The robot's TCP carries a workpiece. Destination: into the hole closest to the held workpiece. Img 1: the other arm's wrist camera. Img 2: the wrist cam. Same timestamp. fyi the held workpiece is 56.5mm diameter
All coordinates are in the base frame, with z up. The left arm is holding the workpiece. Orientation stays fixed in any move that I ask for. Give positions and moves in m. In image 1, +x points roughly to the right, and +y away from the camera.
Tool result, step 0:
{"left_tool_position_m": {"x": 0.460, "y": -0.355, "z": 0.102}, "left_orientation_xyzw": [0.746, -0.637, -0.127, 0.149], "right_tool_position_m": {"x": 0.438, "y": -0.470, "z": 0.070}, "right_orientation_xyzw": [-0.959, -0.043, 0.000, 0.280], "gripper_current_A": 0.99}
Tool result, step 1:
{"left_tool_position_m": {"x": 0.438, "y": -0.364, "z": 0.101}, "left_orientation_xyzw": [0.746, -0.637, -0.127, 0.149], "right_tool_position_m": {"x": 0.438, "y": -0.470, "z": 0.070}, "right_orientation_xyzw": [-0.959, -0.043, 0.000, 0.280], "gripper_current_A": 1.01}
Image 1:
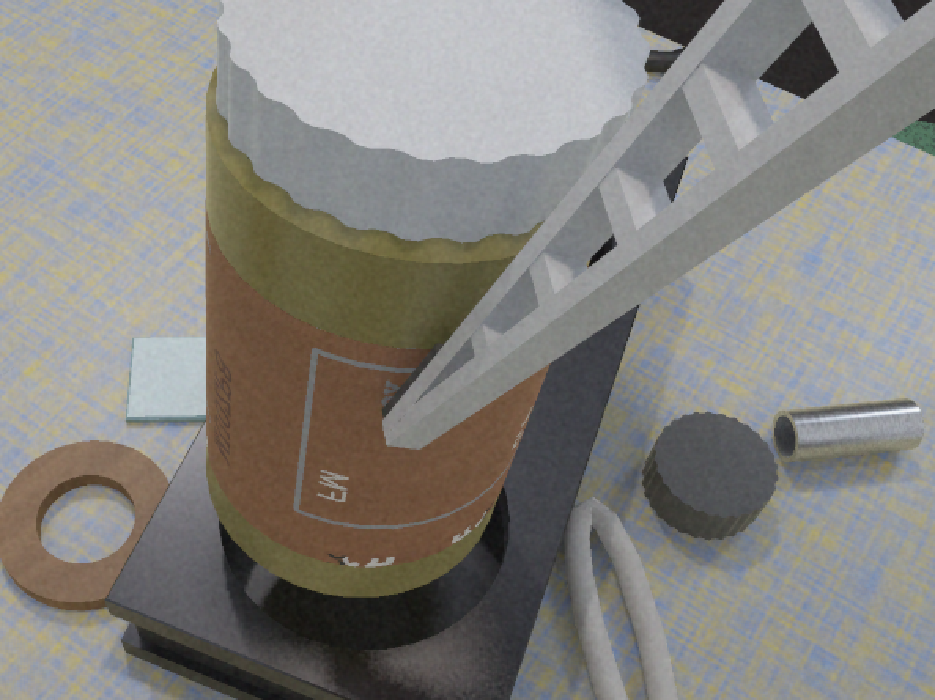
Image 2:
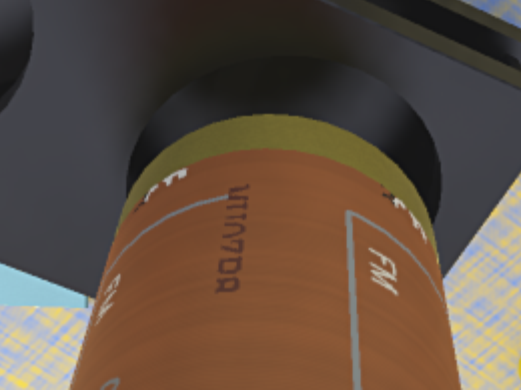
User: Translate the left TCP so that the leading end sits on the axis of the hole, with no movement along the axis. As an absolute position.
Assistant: {"x": 0.441, "y": -0.366, "z": 0.101}
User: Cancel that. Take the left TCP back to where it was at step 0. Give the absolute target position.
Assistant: {"x": 0.460, "y": -0.355, "z": 0.102}
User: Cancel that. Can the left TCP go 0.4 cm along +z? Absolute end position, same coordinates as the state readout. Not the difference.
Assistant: {"x": 0.438, "y": -0.364, "z": 0.105}
